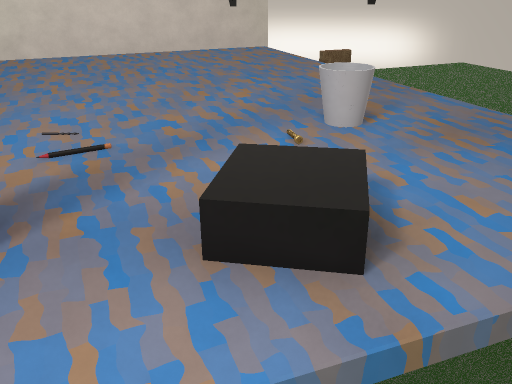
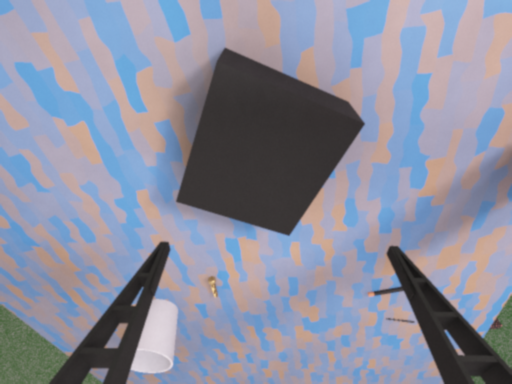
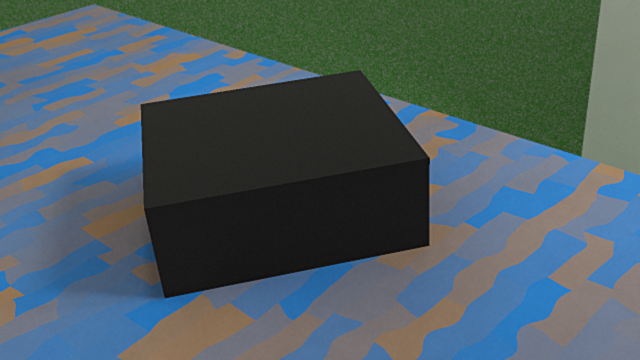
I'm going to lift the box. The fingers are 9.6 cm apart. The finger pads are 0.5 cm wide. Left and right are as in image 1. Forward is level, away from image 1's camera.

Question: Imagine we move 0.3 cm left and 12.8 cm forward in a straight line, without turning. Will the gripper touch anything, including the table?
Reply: No.
